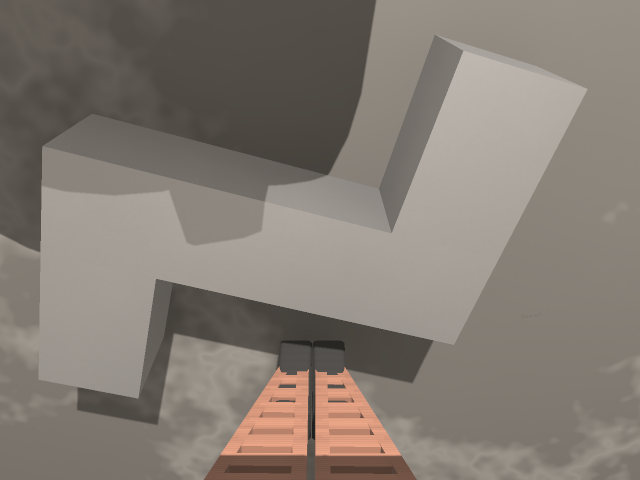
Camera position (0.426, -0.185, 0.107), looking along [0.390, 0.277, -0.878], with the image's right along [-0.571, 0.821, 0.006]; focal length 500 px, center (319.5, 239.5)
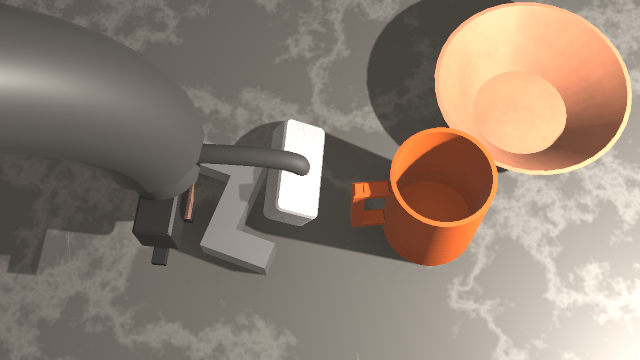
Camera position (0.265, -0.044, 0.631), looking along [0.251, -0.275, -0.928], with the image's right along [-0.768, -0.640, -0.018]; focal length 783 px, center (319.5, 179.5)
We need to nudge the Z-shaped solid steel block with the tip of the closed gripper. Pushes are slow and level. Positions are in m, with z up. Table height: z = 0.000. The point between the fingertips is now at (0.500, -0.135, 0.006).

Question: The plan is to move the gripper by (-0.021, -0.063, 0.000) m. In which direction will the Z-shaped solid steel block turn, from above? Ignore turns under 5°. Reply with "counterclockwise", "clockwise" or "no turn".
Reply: clockwise
